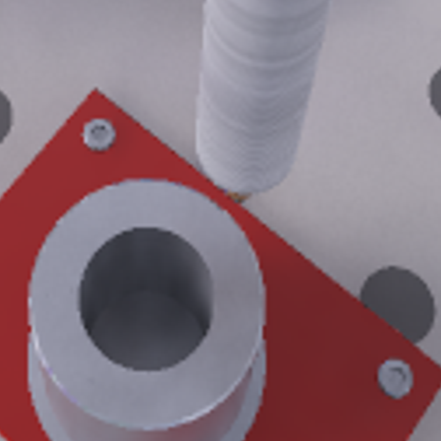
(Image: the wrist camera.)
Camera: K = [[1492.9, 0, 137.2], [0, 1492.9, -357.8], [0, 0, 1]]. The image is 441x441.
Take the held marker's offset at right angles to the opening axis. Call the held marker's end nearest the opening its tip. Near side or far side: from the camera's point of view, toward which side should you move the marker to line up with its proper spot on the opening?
Near side

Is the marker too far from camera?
Yes

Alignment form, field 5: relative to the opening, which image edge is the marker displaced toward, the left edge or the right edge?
Right edge

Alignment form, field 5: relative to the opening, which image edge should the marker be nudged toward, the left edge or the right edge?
Left edge

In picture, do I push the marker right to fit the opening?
No
